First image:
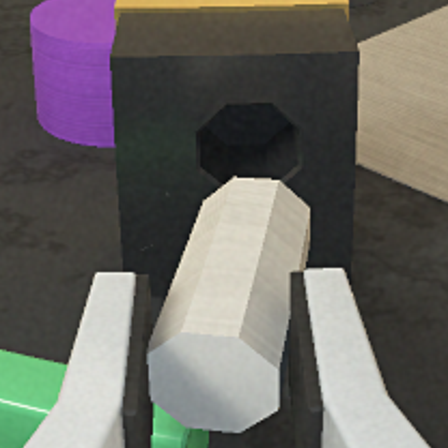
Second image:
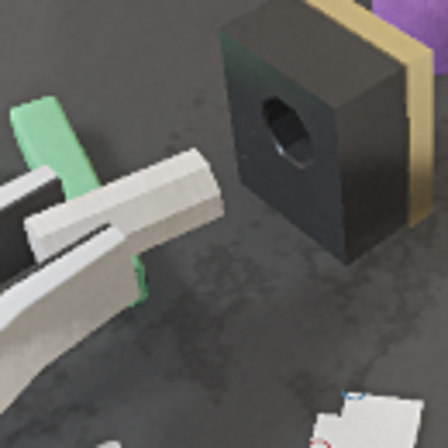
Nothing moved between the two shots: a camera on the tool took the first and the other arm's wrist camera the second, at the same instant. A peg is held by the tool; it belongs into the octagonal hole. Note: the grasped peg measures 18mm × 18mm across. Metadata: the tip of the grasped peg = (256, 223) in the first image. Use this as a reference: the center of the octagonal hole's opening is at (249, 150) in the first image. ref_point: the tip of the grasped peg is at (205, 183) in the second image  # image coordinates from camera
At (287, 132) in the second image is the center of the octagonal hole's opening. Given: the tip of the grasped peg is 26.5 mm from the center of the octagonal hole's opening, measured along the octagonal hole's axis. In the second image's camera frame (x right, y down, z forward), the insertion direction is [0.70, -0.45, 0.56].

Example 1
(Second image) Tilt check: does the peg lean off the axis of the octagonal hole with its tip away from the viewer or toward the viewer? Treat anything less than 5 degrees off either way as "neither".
toward
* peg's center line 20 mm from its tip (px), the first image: (238, 290)
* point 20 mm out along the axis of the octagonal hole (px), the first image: (254, 203)
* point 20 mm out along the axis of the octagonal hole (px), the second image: (226, 169)
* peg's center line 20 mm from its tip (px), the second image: (130, 215)
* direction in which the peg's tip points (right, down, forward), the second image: [0.82, -0.35, 0.45]
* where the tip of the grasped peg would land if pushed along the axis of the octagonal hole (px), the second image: (287, 132)
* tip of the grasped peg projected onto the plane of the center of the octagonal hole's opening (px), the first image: (250, 150)
